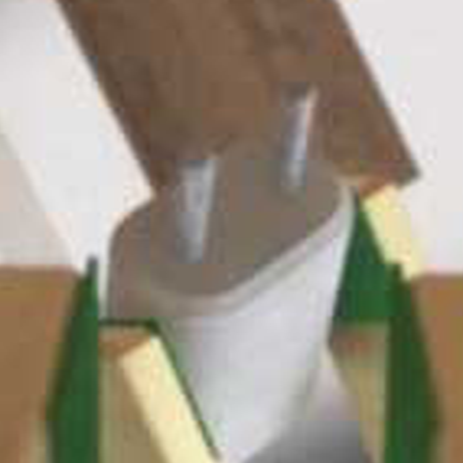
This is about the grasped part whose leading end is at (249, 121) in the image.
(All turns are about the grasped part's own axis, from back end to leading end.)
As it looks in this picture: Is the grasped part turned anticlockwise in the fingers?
Yes
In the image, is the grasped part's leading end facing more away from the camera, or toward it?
Toward
